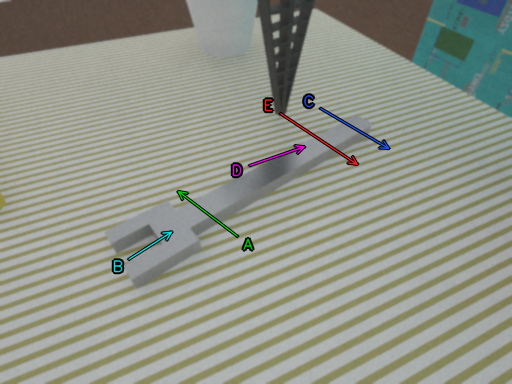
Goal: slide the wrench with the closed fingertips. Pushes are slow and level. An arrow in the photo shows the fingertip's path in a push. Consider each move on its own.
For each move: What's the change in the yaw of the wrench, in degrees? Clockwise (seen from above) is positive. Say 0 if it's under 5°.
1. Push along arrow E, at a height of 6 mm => 19
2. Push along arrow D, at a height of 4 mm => 0
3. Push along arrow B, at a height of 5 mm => 0
